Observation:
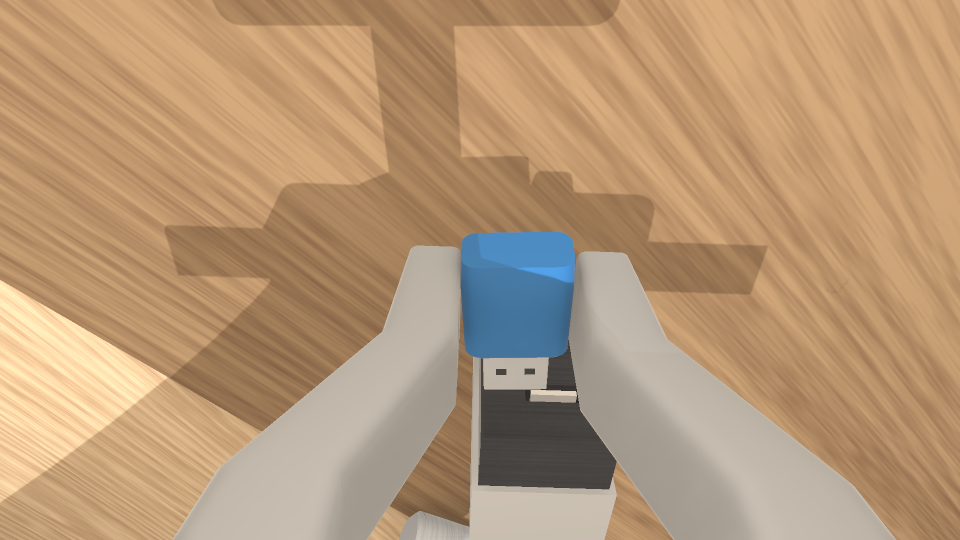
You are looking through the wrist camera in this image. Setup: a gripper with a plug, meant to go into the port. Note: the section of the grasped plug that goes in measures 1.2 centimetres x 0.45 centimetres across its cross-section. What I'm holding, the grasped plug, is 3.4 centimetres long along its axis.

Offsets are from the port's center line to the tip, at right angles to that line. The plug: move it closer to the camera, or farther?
Farther
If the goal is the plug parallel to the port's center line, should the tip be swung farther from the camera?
No
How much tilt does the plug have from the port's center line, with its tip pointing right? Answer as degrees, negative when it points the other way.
2
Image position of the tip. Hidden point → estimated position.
[514, 380]
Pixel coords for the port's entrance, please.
[554, 393]
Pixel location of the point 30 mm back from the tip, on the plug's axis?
[517, 266]
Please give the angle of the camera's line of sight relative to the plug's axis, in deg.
37°
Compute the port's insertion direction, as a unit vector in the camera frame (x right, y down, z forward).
[-0.04, 0.82, 0.57]
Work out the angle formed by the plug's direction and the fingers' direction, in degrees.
84°
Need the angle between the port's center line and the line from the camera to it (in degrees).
44°
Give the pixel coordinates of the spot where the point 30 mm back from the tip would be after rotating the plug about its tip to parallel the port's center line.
[527, 251]
